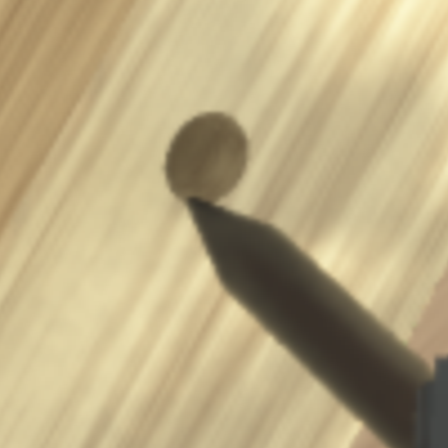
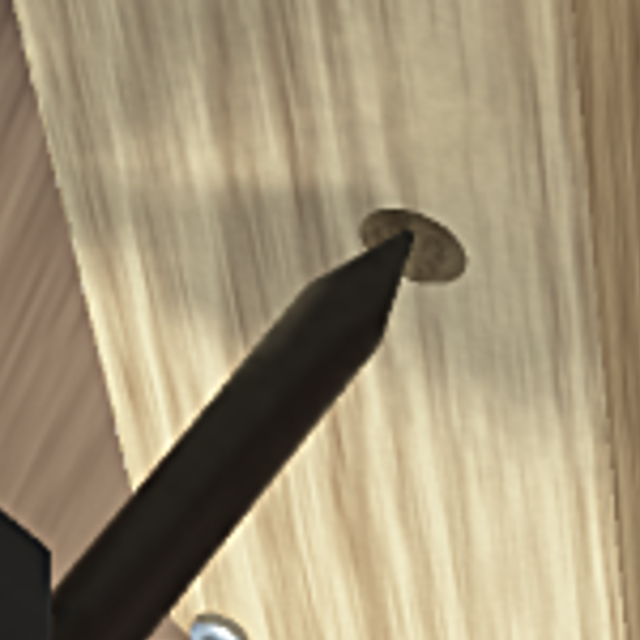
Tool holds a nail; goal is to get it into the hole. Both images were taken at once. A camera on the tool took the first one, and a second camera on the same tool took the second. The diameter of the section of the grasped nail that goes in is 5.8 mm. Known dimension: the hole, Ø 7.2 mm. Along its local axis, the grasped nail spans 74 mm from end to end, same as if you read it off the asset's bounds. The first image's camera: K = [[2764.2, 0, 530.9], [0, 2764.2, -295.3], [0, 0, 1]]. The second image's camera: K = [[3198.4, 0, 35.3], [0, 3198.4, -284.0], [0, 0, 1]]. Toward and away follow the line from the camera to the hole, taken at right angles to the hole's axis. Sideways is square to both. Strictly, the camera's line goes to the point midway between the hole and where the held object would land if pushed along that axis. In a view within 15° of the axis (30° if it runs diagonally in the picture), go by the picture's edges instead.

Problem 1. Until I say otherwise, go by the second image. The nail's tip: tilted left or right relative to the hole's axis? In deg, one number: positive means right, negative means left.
11
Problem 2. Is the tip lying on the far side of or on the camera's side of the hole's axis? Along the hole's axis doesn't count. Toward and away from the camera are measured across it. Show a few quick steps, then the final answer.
The second image: tip at (408, 234), hole at (413, 246)
The first image: tip at (190, 201), hole at (206, 158)
Let g be the gap along the axis, d the offset away from the second image's camera, and s the offset to the right in the second image
s ≈ -0.6 mm
In the second image it looks -0.6 mm out along the axis: 0.81 g + 0.58 d = -0.6
In the first image it looks 3.3 mm across the axis (down is positive): -0.94 d - 0.35 s = 3.3
Solving: g = 1.6 mm, d = -3.3 mm
Answer: camera's side
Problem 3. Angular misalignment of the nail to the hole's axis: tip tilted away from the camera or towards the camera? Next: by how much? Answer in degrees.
away, 6°
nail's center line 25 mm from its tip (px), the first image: (381, 381)
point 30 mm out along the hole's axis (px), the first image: (437, 282)
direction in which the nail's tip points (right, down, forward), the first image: [-0.60, -0.36, 0.72]
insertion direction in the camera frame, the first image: [-0.60, -0.14, 0.79]
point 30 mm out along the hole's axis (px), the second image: (245, 633)
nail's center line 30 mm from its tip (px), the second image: (158, 543)
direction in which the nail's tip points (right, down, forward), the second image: [0.55, -0.48, 0.68]
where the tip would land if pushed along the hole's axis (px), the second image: (417, 215)
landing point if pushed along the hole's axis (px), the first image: (179, 195)
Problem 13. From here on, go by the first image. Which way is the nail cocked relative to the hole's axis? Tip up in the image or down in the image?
up
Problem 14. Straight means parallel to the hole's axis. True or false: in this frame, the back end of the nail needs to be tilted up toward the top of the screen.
True
